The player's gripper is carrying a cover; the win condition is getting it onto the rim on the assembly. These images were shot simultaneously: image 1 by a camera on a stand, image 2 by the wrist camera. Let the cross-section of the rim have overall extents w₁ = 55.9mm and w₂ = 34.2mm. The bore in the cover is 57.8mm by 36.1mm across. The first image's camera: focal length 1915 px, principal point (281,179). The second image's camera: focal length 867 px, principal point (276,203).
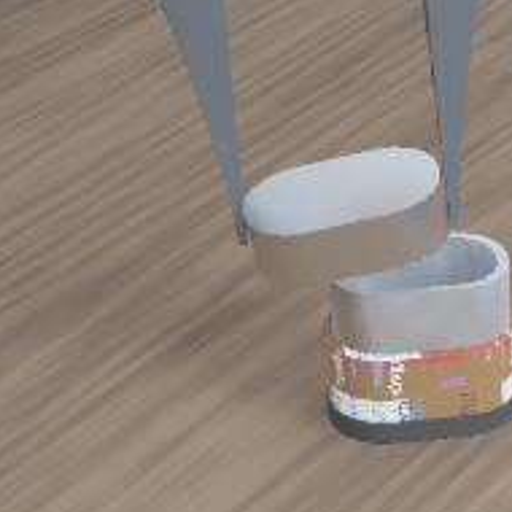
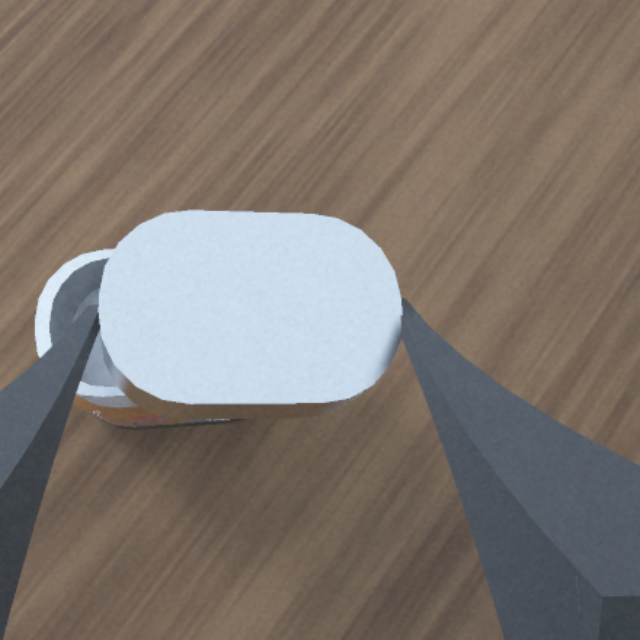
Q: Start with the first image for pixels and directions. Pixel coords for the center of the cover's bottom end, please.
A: (353,242)
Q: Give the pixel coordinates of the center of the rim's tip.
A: (418,263)
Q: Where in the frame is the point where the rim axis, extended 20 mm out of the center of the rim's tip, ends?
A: (417,206)
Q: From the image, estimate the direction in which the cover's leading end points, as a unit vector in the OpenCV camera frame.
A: [0.21, 0.84, 0.50]
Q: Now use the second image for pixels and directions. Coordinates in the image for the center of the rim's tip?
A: (157,317)
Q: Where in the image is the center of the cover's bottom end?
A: (242,327)
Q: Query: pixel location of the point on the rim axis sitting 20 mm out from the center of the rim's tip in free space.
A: (144,296)
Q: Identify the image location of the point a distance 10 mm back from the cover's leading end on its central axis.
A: (248,316)
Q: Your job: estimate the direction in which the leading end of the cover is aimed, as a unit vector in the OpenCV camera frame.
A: [-0.16, 0.38, 0.91]
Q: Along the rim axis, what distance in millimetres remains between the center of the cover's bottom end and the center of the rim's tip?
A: 6.6 mm
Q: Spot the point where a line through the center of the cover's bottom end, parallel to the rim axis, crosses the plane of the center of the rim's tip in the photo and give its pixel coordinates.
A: (243,333)
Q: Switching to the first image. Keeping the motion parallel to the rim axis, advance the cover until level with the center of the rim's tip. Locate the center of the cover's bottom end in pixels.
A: (353,261)
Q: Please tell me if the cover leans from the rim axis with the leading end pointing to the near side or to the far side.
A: far side
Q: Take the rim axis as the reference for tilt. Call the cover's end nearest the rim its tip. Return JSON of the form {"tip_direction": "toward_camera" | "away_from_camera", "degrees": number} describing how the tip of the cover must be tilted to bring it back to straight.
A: {"tip_direction": "toward_camera", "degrees": 4}
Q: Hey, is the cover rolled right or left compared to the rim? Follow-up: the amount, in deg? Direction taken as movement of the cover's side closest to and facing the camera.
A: 2° left
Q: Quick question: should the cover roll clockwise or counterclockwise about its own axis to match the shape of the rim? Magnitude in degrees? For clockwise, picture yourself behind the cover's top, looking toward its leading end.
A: 2° counterclockwise
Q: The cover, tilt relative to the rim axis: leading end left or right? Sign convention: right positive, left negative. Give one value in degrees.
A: 9
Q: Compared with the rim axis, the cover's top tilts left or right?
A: left
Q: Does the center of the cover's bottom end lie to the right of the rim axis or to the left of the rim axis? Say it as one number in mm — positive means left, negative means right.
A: 20.1
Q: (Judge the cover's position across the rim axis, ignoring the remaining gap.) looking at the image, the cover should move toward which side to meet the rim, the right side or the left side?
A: the right side
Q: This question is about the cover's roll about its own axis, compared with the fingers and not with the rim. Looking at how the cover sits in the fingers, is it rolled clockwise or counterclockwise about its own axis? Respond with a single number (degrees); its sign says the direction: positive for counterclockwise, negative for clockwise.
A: 0
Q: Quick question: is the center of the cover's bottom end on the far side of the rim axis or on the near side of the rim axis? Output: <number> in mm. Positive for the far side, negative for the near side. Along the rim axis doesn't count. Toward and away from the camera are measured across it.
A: 2.6
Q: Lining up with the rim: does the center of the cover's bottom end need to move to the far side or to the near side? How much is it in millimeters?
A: 2.6 mm to the near side
